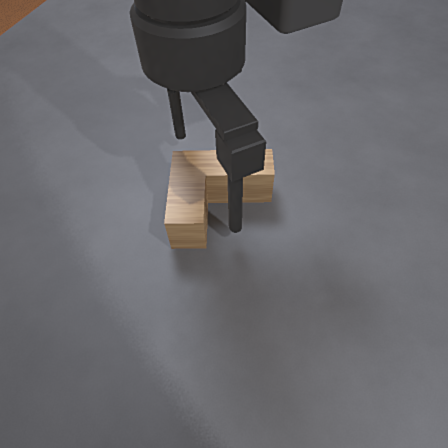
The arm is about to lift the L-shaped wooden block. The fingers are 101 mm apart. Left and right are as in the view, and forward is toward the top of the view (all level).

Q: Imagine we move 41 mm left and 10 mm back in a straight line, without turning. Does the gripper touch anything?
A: Yes.
